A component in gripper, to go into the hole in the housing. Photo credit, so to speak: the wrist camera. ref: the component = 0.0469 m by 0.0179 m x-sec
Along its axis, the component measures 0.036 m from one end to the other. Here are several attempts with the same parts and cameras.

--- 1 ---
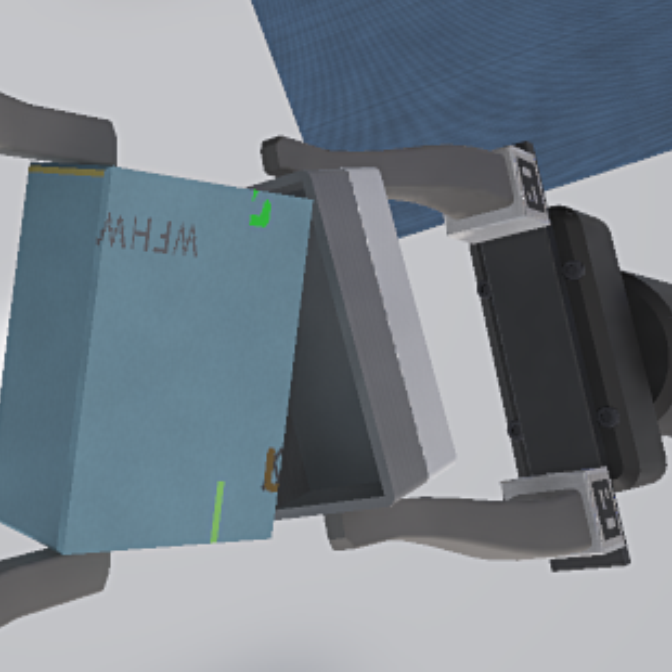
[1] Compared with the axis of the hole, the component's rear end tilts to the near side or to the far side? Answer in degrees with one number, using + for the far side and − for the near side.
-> +13.5
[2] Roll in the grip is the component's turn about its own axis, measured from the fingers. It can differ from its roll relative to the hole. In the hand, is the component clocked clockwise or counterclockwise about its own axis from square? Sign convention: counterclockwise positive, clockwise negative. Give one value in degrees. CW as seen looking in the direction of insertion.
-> -5.8
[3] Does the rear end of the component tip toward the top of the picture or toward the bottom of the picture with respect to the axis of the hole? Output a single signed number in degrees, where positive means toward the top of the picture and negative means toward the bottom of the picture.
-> +14.2
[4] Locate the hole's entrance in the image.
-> [288, 347]

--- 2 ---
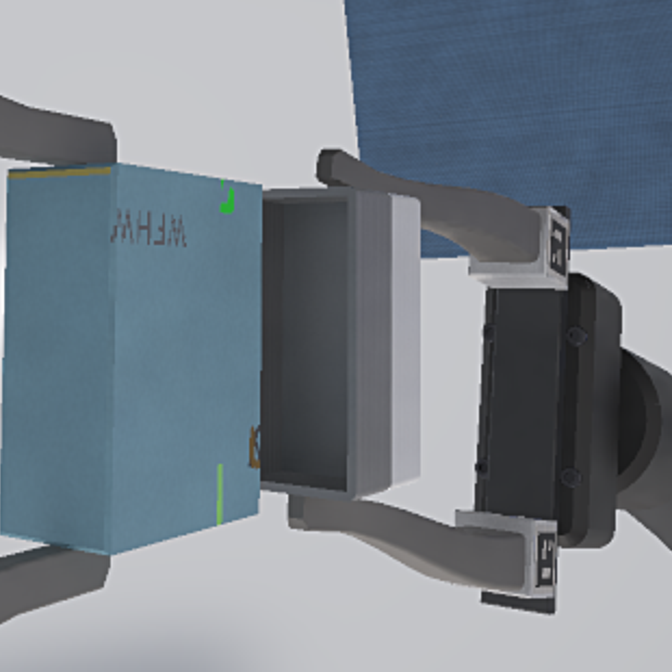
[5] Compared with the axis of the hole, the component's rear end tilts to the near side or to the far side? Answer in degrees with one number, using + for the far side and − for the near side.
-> 0.0
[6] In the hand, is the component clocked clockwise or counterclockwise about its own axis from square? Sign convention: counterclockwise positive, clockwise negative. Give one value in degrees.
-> 0.0
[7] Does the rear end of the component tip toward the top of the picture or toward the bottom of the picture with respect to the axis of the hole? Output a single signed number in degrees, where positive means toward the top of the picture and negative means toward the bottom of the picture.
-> 0.0
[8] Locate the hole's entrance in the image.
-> [296, 340]

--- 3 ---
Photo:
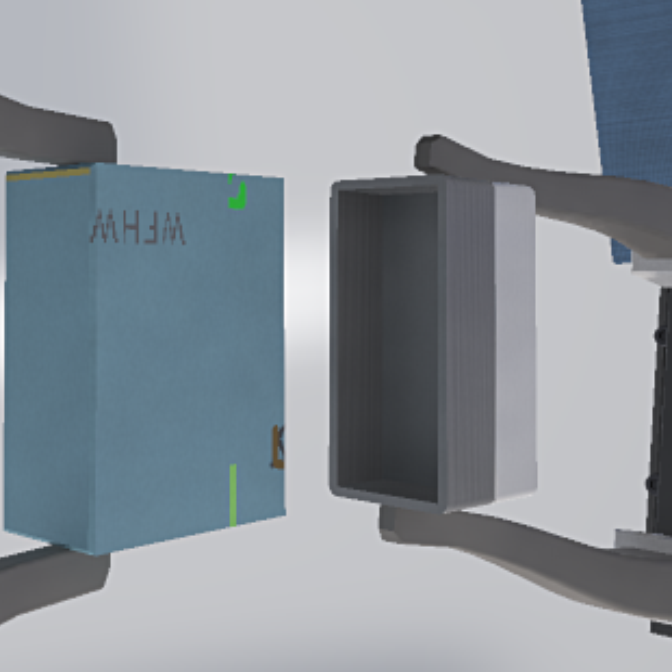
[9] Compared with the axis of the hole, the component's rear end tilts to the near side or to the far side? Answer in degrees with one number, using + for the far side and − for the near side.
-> -0.2
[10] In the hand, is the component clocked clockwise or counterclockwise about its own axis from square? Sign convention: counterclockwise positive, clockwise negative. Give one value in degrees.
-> 0.0
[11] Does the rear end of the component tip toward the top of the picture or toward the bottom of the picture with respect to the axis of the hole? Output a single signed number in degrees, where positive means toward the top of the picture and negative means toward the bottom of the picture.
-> -1.2
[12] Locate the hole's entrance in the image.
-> [385, 339]

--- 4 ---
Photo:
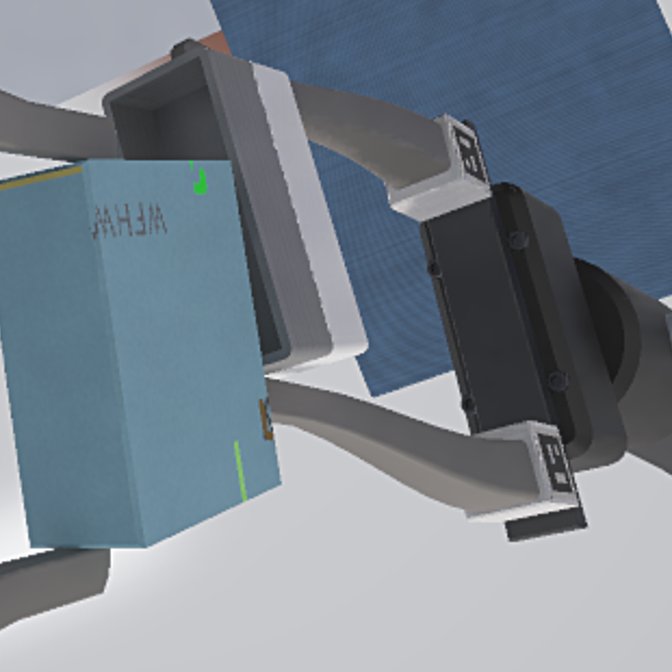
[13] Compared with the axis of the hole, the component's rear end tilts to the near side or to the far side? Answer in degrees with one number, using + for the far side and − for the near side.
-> -1.8
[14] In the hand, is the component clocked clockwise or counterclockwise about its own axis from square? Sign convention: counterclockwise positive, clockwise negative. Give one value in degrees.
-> +8.0
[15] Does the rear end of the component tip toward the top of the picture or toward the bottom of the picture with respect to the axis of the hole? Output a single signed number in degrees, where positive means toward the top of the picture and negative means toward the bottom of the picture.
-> -5.2
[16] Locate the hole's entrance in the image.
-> [190, 217]
